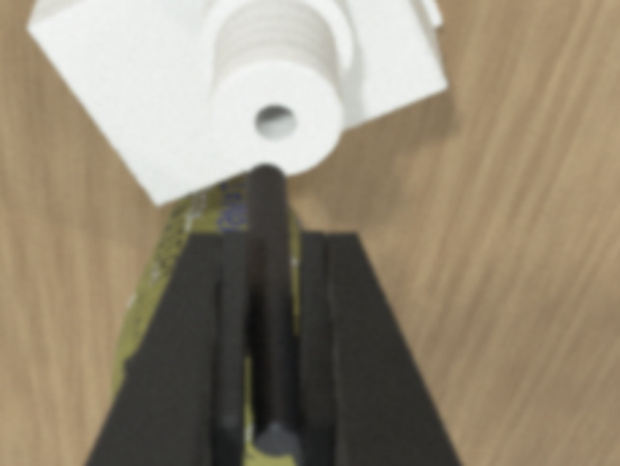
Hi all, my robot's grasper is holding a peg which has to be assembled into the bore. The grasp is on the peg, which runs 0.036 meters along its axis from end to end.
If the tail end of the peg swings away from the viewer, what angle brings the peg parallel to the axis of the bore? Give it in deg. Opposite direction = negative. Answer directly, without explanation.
-1
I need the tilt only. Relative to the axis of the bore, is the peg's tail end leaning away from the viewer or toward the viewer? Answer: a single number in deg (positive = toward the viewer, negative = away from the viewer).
-1
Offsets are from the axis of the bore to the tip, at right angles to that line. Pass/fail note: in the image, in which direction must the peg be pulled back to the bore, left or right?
Right
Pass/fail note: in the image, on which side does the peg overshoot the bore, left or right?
Left
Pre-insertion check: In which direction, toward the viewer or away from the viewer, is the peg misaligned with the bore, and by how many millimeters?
Toward the viewer, 1.6 mm
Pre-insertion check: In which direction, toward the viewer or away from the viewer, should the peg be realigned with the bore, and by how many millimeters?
Away from the viewer, 1.6 mm
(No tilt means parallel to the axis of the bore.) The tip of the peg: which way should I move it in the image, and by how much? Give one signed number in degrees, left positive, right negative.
-2°
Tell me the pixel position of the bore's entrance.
(275, 123)
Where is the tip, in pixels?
(265, 177)
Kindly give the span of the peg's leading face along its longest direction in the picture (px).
42 px
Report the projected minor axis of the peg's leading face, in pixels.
33 px
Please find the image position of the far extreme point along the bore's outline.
(275, 141)
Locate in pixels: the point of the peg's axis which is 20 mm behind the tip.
(271, 307)
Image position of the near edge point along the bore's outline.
(275, 104)
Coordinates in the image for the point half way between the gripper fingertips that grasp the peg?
(273, 275)
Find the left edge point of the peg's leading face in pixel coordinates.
(244, 177)
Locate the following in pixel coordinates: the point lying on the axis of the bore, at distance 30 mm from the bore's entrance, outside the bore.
(275, 295)
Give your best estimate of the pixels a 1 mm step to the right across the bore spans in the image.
8.4
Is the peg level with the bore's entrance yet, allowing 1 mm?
no
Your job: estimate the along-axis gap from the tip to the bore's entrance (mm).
12.9 mm
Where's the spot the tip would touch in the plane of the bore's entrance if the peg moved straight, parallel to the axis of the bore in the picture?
(266, 111)
